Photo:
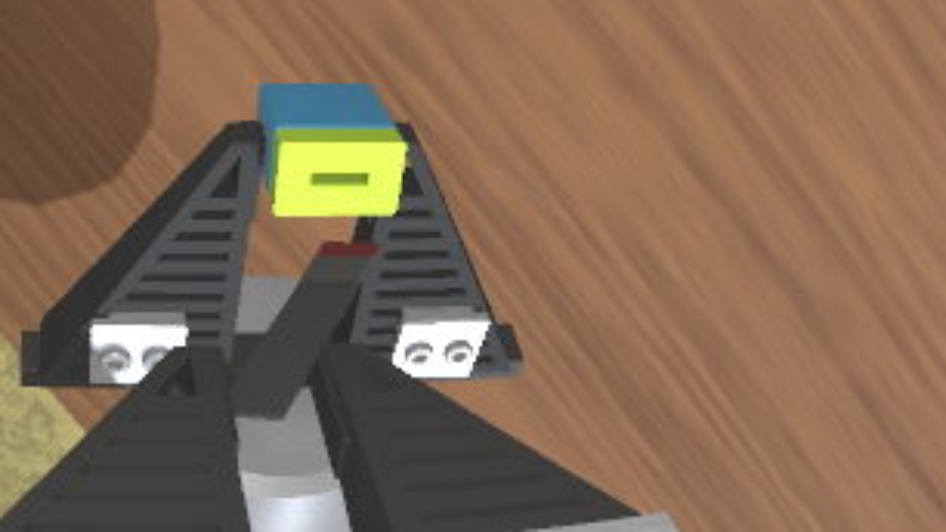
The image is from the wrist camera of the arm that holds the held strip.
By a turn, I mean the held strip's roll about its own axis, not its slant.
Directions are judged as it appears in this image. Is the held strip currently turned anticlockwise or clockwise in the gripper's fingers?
Anticlockwise

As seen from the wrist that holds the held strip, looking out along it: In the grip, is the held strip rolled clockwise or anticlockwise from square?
Anticlockwise

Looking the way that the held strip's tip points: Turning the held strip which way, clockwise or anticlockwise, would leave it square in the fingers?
Clockwise

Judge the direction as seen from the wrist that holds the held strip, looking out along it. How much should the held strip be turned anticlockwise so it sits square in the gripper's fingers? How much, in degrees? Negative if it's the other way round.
-15
